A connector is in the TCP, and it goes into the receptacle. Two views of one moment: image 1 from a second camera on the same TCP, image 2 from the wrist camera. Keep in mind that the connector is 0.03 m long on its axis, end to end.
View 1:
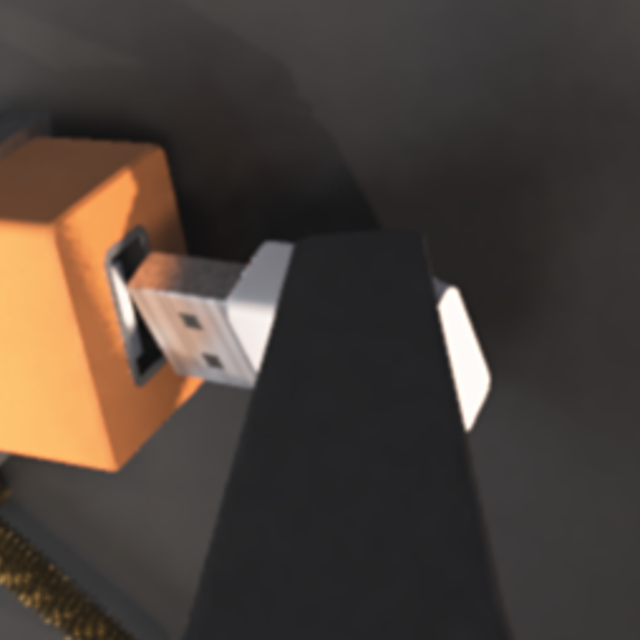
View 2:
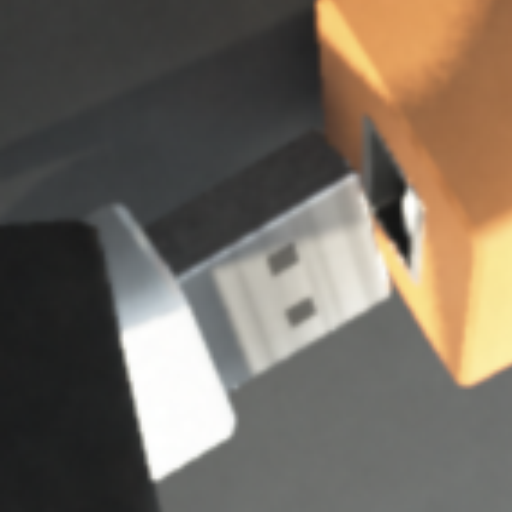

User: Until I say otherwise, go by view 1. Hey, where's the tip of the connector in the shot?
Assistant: [163, 313]
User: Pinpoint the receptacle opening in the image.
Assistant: [139, 306]
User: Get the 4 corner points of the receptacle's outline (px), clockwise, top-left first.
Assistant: [109, 259], [140, 233], [168, 350], [139, 378]
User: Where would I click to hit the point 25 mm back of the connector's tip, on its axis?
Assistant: [406, 354]
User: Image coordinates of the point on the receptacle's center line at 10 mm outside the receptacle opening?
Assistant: [233, 318]
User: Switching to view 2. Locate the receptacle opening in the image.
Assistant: [392, 202]
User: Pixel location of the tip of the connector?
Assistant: [356, 211]
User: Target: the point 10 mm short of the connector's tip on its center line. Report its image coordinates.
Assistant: [209, 298]
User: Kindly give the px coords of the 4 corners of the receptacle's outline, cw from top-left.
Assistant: [371, 126], [415, 196], [411, 273], [371, 207]
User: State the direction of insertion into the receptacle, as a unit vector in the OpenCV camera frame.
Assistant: [0.89, -0.45, 0.05]
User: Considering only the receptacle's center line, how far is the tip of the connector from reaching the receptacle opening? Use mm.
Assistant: 2.2 mm
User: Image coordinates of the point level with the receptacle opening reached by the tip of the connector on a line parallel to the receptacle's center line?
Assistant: [389, 193]
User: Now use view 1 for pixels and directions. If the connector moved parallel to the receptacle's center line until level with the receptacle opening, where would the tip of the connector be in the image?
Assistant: [143, 311]
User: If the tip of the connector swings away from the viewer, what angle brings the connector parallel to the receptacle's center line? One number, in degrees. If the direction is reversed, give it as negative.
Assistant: -3
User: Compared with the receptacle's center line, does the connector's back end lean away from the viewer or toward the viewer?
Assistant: Toward
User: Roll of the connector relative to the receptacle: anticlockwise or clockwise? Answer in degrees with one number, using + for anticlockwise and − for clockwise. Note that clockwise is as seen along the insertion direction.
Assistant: +18
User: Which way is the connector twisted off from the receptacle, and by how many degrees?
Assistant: Counterclockwise, 18°
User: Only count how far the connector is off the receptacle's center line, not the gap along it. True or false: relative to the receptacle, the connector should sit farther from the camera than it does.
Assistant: False
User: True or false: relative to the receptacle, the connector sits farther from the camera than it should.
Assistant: True
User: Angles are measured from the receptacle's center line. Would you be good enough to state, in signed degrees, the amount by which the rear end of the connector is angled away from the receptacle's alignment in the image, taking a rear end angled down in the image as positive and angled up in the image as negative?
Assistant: +2°
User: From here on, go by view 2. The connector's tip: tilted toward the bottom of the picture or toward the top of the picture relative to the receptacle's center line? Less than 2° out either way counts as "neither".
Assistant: Up
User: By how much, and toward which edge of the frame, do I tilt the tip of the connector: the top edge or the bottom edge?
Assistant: 3° toward the bottom edge
